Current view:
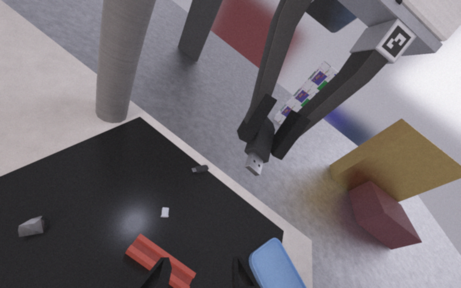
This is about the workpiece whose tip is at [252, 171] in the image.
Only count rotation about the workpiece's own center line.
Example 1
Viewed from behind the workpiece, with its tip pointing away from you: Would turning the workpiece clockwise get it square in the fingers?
yes
